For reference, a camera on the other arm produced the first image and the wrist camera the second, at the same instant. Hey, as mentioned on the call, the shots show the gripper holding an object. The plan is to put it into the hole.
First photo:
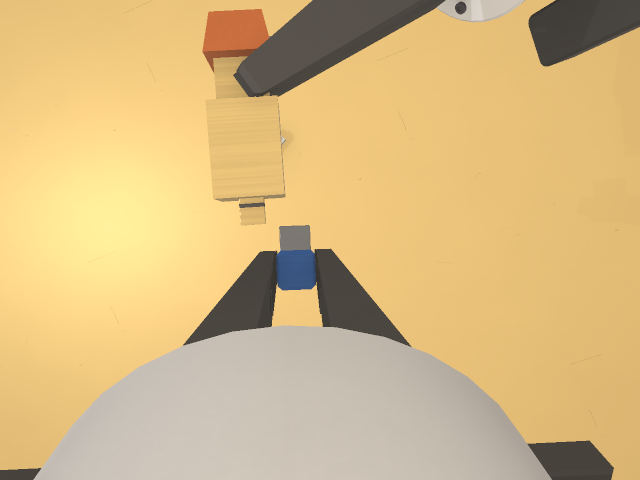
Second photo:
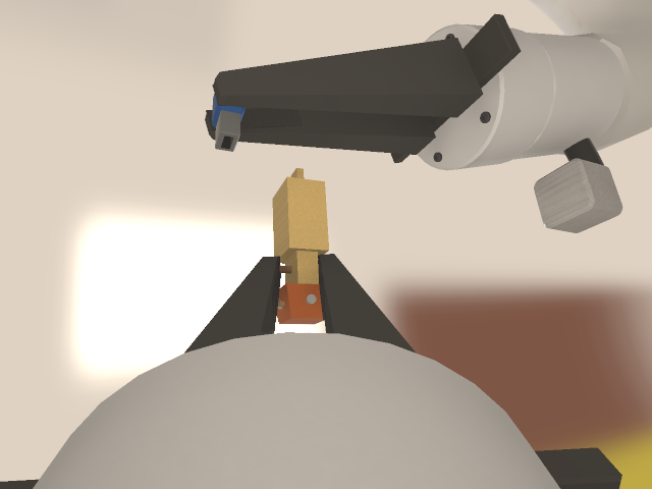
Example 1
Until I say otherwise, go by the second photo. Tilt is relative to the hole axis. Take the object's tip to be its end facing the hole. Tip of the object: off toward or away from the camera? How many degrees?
Toward, 2°

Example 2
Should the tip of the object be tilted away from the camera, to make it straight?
Yes

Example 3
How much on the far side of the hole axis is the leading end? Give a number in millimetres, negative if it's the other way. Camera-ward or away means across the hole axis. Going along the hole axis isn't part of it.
20.0

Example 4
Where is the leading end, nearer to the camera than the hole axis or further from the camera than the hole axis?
further

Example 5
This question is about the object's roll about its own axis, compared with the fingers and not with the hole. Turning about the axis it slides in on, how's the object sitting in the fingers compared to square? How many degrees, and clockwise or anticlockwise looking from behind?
20 degrees clockwise

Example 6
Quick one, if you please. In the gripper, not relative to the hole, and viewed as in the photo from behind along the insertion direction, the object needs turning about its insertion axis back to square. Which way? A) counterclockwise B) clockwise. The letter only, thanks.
A

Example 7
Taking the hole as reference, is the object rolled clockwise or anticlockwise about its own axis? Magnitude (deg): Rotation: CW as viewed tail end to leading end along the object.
anticlockwise, 1°

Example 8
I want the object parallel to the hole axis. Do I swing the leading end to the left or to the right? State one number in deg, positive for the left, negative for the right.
0

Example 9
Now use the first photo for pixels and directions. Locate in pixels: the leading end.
(253, 224)

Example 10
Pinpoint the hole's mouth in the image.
(294, 225)

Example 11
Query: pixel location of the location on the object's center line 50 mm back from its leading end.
(241, 59)

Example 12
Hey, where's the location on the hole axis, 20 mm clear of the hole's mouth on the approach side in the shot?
(292, 172)

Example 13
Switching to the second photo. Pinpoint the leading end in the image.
(297, 172)

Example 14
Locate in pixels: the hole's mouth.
(227, 142)

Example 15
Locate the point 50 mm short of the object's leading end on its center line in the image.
(302, 291)

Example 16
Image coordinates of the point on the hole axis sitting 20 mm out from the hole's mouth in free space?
(225, 192)

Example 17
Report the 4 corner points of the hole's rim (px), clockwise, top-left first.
(224, 135), (234, 137), (229, 149), (220, 147)

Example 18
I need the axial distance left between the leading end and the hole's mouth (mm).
0.3 mm

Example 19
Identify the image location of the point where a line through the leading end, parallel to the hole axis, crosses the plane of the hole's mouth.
(297, 171)

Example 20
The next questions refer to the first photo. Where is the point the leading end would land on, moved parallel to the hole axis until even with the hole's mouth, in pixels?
(253, 225)
